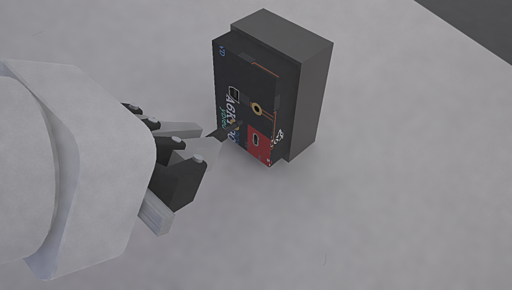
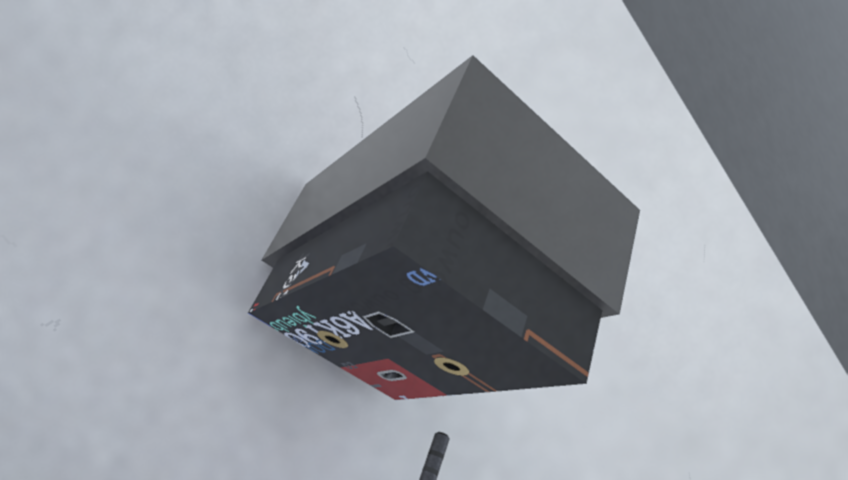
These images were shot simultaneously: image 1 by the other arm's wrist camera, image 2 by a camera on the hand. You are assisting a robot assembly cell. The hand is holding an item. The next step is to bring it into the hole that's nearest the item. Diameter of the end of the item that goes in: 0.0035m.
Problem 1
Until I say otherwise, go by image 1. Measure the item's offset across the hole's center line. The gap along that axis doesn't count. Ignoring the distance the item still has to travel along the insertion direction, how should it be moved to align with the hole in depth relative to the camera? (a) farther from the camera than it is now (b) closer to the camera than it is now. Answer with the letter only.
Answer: a
